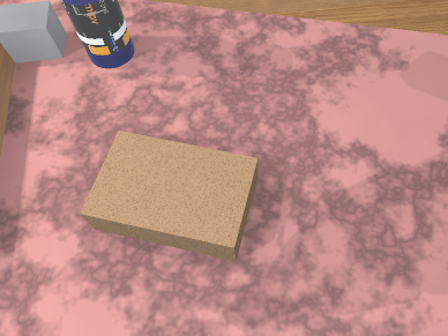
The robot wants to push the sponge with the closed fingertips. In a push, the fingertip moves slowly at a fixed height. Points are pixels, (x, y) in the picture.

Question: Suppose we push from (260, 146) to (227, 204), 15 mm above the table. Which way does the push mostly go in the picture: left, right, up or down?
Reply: down

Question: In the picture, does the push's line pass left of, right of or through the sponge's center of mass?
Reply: Right of it

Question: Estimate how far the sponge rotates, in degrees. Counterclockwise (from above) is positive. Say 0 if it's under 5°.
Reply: -31
